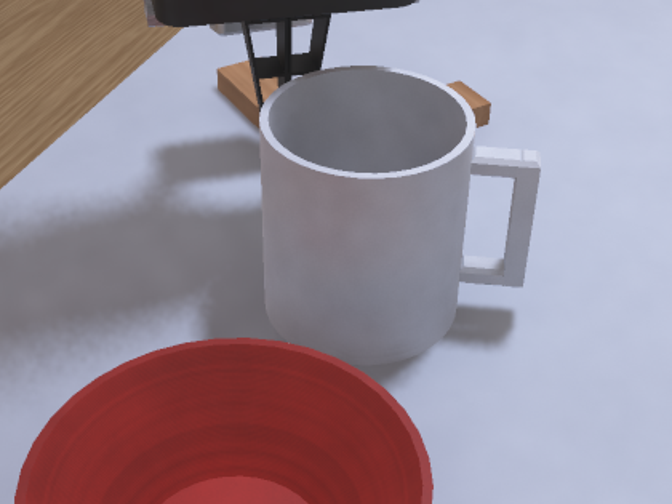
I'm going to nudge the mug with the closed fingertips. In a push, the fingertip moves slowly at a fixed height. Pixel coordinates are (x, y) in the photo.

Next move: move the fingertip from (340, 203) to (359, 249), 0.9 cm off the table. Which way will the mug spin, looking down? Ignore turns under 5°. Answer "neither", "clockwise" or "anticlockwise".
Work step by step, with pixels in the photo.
In the photo, it goes mostly down.
The center of mass is at (376, 228). Projected to the push's height, it's at (374, 285).
The push's line passes through the center of mass.
Pushing down, through the center of mass, slides it with almost no turn.
Answer: neither
